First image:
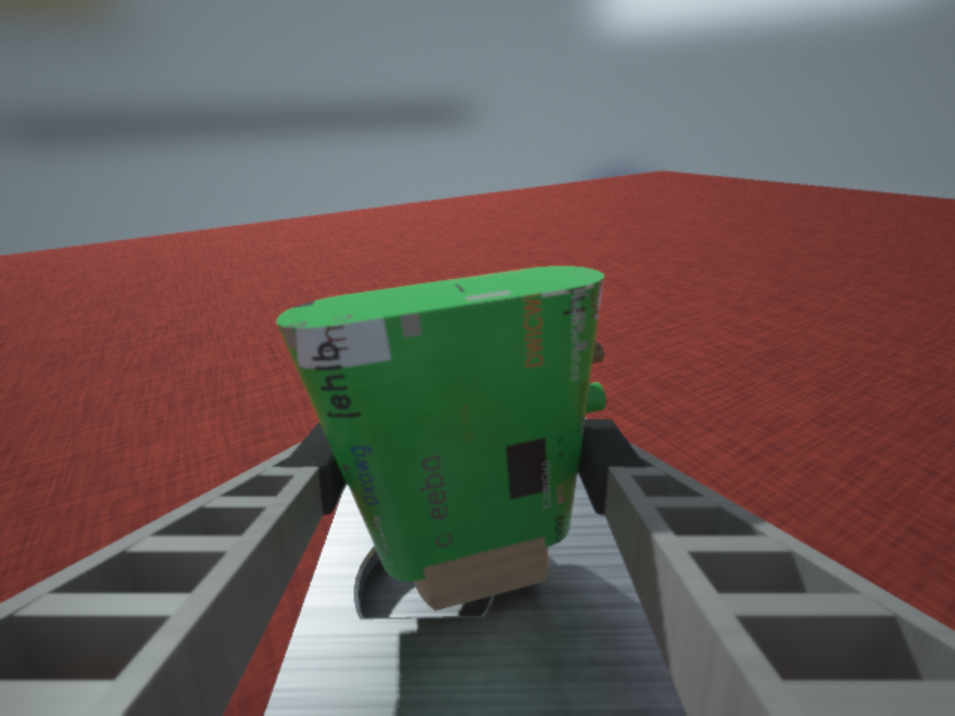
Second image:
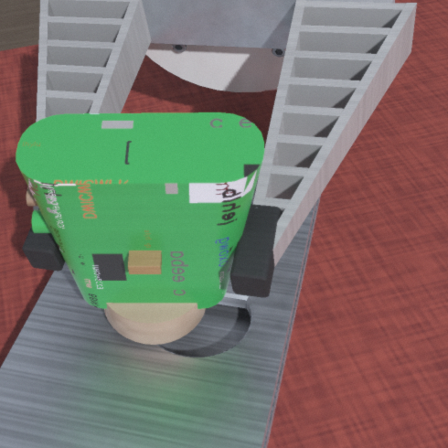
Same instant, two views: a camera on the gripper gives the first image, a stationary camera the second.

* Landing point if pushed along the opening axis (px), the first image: (481, 573)
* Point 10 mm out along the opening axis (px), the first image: (422, 544)
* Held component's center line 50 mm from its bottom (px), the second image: (143, 178)
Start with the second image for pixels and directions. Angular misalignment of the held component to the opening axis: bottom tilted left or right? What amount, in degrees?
Left, 1°
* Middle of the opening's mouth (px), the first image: (426, 576)
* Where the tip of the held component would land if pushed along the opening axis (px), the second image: (156, 307)
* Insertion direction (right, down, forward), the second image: [0.06, 0.75, 0.65]
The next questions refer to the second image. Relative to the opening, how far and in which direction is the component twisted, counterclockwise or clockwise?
It's twisted 14° counterclockwise.
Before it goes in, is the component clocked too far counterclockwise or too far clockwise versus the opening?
counterclockwise
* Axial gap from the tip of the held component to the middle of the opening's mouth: 2 mm
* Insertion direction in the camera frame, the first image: [0.03, 0.88, 0.48]
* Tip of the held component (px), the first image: (481, 566)
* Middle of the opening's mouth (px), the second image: (198, 313)
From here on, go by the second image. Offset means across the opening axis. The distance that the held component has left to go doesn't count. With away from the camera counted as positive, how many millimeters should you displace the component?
-4 mm
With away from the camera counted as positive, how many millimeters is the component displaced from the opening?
4 mm
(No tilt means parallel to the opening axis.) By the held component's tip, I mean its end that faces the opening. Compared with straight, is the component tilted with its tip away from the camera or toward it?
It's tilted with its tip away from the camera.
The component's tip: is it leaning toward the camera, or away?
away
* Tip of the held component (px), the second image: (155, 302)
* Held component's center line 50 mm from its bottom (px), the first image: (453, 348)
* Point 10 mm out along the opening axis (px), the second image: (196, 288)
